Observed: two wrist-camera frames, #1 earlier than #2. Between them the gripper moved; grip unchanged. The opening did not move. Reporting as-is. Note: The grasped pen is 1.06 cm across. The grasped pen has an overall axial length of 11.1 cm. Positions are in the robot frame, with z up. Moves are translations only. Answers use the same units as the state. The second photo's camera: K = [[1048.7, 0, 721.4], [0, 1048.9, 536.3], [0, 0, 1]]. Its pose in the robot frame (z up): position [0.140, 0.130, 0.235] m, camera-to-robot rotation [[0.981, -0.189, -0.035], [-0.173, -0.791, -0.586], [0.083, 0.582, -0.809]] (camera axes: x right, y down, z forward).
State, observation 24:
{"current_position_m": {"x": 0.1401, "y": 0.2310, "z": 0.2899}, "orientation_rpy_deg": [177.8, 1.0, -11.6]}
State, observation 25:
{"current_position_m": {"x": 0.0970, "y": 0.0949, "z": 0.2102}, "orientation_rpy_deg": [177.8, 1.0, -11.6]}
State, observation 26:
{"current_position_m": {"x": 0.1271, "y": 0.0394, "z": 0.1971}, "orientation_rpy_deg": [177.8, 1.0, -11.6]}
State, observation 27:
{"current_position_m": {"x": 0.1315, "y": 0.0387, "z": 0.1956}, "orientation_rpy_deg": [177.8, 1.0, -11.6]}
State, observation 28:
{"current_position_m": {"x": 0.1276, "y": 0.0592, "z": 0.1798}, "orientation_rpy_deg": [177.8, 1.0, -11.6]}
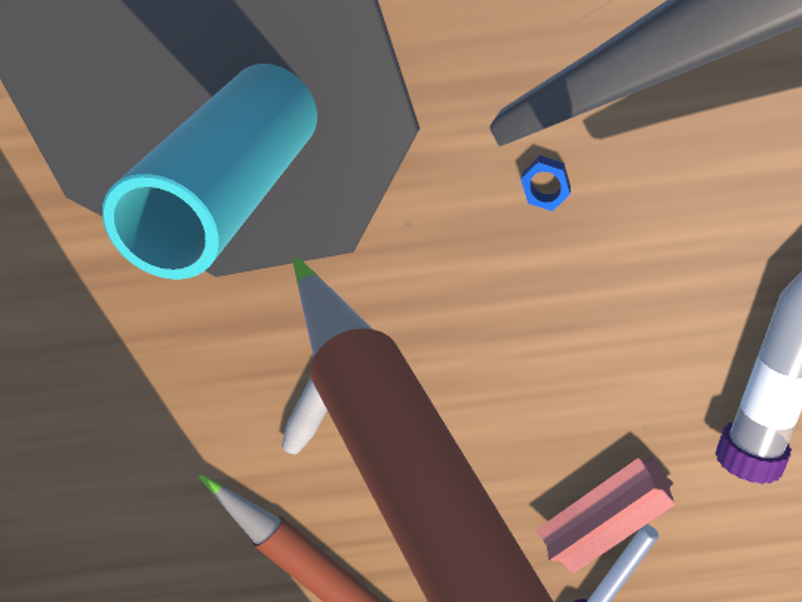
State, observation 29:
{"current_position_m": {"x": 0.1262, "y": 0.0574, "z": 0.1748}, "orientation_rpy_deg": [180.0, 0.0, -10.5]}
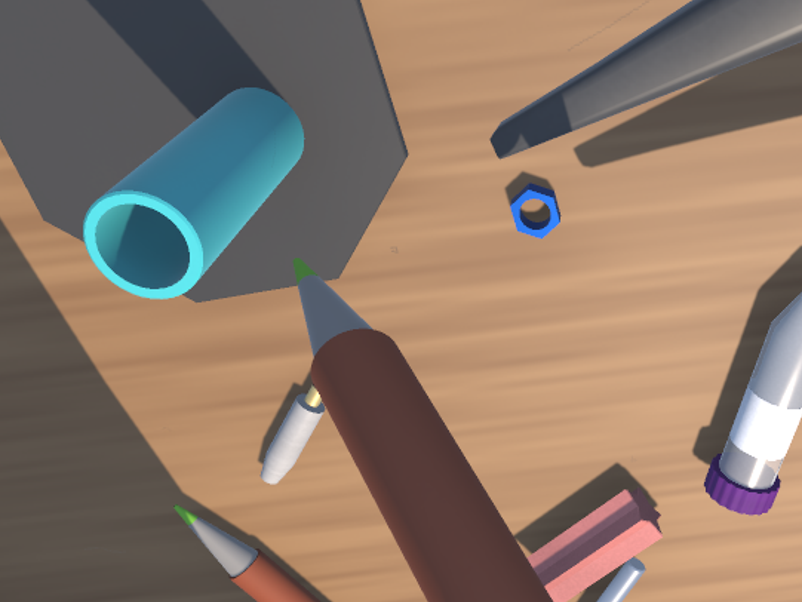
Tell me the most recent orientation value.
[180.0, 0.0, -10.5]

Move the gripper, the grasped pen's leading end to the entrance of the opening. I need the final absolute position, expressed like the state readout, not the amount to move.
{"x": 0.0926, "y": 0.0548, "z": 0.1443}
